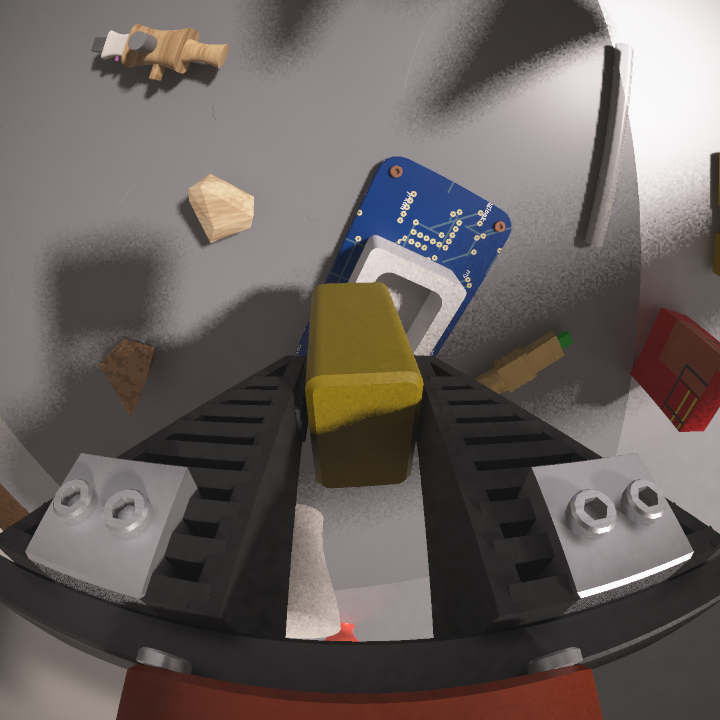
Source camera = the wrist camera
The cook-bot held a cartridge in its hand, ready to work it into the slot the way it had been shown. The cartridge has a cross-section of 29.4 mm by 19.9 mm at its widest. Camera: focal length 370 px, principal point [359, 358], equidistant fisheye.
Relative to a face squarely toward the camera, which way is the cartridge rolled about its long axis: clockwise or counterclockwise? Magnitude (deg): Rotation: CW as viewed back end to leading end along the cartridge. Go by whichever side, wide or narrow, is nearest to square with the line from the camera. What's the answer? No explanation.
6° clockwise

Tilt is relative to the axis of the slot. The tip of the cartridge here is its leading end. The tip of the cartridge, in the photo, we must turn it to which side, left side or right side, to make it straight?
right

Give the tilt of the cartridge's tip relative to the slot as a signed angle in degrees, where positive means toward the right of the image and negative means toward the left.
-4°

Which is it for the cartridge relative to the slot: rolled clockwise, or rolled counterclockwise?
Counterclockwise

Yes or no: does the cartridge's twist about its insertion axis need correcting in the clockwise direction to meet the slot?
Yes

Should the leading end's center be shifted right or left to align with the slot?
Right

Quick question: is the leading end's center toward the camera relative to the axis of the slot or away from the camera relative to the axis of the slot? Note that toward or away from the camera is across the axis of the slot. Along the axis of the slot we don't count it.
Toward

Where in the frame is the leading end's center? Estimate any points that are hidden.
[350, 330]

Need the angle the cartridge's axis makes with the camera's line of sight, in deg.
29

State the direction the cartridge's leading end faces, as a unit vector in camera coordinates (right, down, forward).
[-0.08, -0.54, 0.83]

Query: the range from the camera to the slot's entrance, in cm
11.8 cm

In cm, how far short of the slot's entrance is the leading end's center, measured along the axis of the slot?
1.41 cm

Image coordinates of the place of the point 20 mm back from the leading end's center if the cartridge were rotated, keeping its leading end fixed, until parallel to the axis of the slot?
[349, 371]

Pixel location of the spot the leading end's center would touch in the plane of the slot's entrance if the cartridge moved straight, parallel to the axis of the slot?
[351, 309]
